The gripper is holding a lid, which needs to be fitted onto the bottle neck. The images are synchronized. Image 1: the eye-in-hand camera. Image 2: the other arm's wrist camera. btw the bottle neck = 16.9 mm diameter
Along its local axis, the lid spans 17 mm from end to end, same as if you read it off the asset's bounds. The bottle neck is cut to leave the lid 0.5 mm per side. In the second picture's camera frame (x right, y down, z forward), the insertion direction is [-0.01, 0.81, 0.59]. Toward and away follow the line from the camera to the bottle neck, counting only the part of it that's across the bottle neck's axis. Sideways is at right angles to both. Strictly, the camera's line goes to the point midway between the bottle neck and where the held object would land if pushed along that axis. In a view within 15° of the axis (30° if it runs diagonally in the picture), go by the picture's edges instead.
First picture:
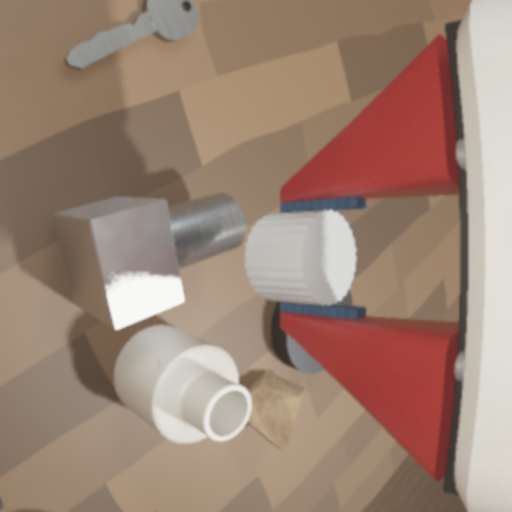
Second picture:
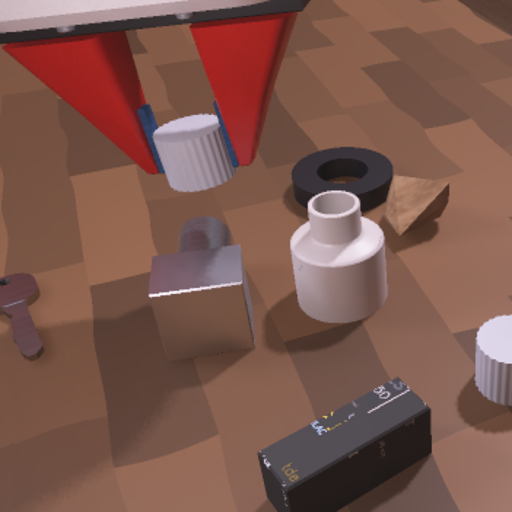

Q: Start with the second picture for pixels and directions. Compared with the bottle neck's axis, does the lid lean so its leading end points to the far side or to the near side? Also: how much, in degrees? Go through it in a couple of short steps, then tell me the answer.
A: If it were straight, the lid would be seen about 62° from end-on
It's seen about 67° from end-on
Its back end leans 67 - 62 = 5° to the far side, so its leading end points to the near side
So: 5° to the near side
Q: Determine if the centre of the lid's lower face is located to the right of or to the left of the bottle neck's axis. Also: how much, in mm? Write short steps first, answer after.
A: Leading end at (203,175), bottle neck at (333,203)
Gap along the axis ≈ 5.2 mm
Pushed straight on, it lands at (206,189)
Its miss has a component of 123.2 px left
Scale that way ≈ 3.13 px/mm
Offset = 123.2 / 3.13 = 39.4 mm
So: 39.4 mm left
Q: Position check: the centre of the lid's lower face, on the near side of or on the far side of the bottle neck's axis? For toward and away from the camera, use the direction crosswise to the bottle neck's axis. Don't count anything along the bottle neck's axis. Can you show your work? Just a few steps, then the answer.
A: The second picture: leading end at (203,175), bottle neck at (333,203)
The first picture: leading end at (275,257), bottle neck at (229,413)
Let g be the gap along the axis, d the offset away from the second picture's camera, and s the offset to the right in the second picture
s ≈ -39.4 mm
In the second picture it looks 12.7 mm out along the axis: 0.86 g + 0.52 d + 0.05 s = 12.7
In the first picture it looks -39.4 mm across the axis (down is positive): -0.79 d + 0.61 s = -39.4
Solving: g = 5.3 mm, d = 19.5 mm
So: Far side
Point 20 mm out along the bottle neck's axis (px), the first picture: (281,442)
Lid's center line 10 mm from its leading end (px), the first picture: (306,257)
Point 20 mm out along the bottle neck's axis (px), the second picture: (328,148)
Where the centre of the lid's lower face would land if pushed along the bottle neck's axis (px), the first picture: (261,254)
